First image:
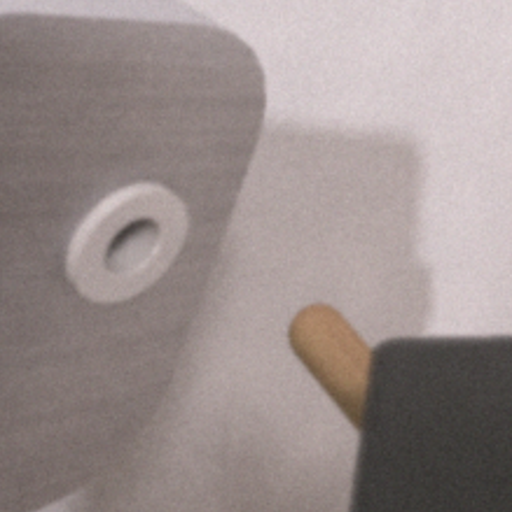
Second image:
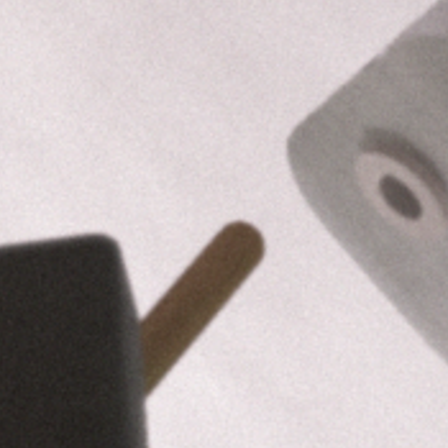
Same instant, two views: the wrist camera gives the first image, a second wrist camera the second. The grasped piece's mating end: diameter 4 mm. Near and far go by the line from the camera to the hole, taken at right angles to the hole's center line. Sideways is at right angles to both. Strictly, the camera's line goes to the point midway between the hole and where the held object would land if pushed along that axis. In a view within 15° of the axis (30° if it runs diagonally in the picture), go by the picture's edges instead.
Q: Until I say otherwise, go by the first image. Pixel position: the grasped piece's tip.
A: [302, 315]
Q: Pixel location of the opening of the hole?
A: [134, 247]
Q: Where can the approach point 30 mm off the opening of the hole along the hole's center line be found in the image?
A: [438, 497]
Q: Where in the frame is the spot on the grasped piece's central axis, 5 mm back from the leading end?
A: [342, 362]
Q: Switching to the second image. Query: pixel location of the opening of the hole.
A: [398, 197]
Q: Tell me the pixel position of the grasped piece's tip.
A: [253, 230]
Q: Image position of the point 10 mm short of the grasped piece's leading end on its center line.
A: [179, 317]
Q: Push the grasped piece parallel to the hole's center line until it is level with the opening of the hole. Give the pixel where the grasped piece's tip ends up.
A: [348, 143]
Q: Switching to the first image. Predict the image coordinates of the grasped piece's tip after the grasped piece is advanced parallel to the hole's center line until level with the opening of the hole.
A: [199, 235]
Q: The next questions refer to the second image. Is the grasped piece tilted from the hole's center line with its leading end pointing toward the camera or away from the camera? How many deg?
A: Away, 7°
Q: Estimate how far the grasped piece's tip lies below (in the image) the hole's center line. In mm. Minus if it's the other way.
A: -5.8
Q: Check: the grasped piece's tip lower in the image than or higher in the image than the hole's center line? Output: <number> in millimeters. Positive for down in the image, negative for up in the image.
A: -5.8
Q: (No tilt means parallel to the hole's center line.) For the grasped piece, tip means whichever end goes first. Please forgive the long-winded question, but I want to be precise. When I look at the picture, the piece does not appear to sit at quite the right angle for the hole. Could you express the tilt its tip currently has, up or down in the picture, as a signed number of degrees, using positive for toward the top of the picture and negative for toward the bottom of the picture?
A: +6°
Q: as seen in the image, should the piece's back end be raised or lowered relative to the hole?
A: it should be raised.
